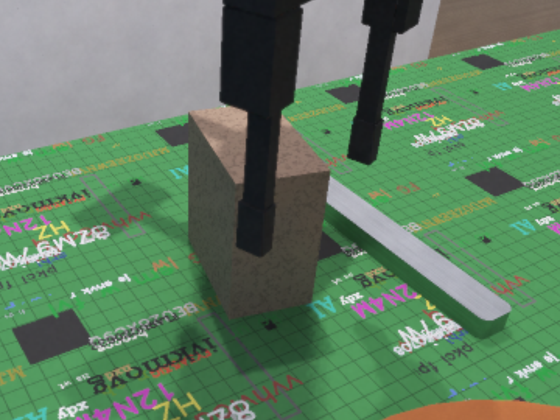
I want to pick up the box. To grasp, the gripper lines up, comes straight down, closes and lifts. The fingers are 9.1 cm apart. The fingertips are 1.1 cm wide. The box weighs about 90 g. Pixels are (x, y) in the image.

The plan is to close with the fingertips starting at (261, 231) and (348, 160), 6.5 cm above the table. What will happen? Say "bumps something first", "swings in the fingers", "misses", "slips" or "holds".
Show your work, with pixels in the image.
Way in: clear.
The fingers overlap it by 2.3 cm from their tips.
They meet a corner or a slope.
That's too steep for friction to hold.
Answer: slips
